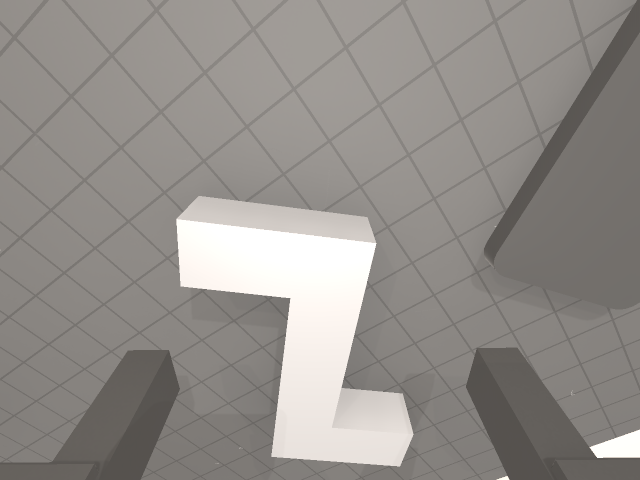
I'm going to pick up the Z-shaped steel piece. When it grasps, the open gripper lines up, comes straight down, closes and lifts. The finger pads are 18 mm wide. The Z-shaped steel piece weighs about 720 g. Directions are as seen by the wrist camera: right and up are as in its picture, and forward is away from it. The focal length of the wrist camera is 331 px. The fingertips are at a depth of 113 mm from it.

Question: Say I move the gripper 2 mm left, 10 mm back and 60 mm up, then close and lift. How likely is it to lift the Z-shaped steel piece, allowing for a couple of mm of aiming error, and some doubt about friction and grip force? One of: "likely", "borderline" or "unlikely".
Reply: unlikely

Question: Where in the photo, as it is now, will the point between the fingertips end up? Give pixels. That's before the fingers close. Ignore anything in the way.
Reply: (316, 184)

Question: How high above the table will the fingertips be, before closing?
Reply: 11 mm
